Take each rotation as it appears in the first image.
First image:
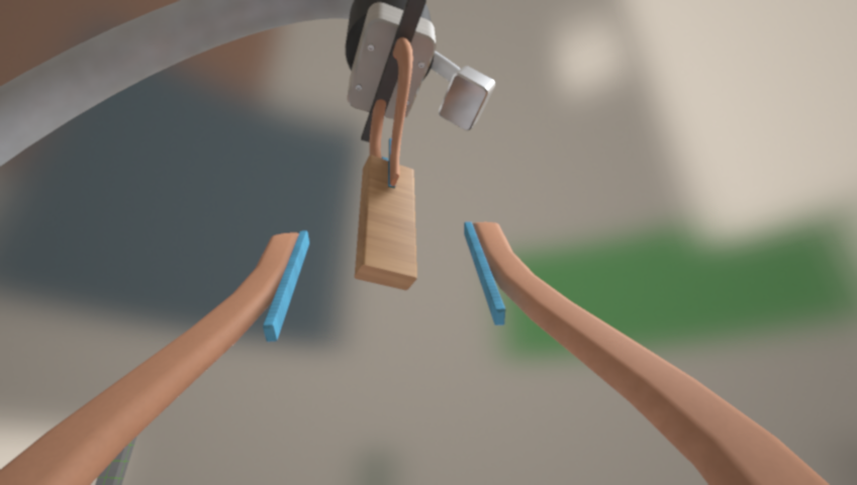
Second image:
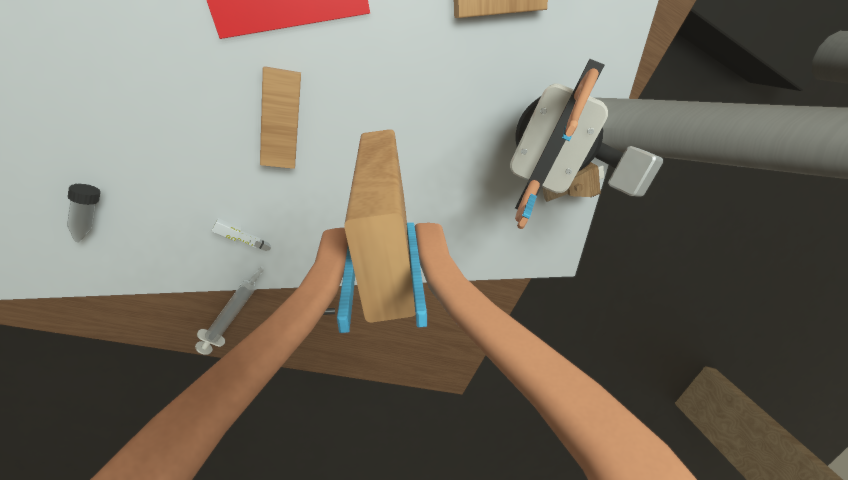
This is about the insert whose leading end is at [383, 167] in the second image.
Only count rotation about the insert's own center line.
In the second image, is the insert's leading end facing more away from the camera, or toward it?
away
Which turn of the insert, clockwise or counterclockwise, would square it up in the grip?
counterclockwise
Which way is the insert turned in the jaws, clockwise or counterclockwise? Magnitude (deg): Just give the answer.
5° clockwise
